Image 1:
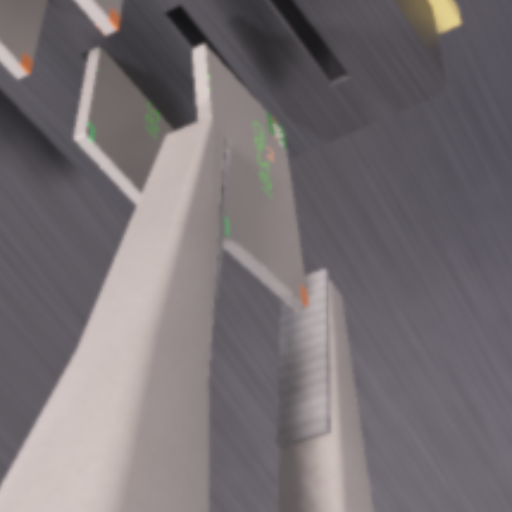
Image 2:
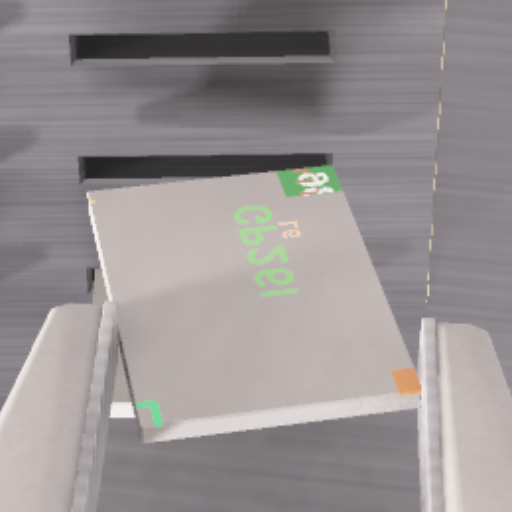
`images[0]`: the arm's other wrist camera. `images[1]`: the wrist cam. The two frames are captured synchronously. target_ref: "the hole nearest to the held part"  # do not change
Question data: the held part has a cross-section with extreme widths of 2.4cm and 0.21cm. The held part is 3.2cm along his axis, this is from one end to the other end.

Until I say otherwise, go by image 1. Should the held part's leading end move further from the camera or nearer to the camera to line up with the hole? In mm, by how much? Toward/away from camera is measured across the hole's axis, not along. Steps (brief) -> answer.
Image 1: leading end at [239, 90], hole at [216, 65]
Image 2: leading end at [211, 185], hole at [205, 169]
Let g be the gap along the axis, d the offset away from image 1's camera, and s the offset to the right in image 1
s ≈ 3.7 mm
In image 1 it looks 3.5 mm out along the axis: 0.63 g + 0.77 d - 0.01 s = 3.5
In image 2 it looks 0.5 mm across the axis (right is positive): 0.84 d + 0.54 s = 0.5
Solving: g = 7.8 mm, d = -1.8 mm
=> further, 1.8 mm
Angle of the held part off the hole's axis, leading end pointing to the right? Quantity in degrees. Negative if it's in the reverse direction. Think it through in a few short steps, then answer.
Leading end at [239, 90]
30 mm back along its center line: [259, 260]
If it were straight, that would be at [236, 238]
The difference has a component of 24.8 px to the right
At about 7.57 px/mm, that's 24.8 / 7.57 = 3.3 mm
Its tail end leans asin(3.3 / 30) = 6° that way, so its leading end points to the left
=> -6
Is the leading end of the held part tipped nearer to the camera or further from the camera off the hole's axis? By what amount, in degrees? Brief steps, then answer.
Leading end at [239, 90]
30 mm back along its center line: [259, 260]
If it were straight, that would be at [236, 238]
The difference has a component of 23.8 px further from the camera
At about 5.14 px/mm, that's 23.8 / 5.14 = 4.6 mm
Its tail end leans asin(4.6 / 30) = 9° that way, so its leading end points nearer to the camera
=> nearer, 9°
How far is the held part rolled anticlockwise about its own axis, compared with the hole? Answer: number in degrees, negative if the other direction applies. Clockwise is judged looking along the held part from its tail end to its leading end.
-2
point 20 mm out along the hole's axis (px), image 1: [212, 154]
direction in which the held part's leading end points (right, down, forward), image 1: [-0.07, -0.74, 0.67]
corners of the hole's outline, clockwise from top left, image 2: [82, 160], [328, 156], [327, 178], [84, 181]
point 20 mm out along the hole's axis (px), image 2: [205, 302]
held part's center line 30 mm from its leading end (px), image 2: [278, 401]
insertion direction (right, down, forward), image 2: [0.01, -0.59, 0.81]
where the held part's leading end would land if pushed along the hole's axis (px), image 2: [211, 137]
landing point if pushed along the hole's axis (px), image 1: [240, 58]
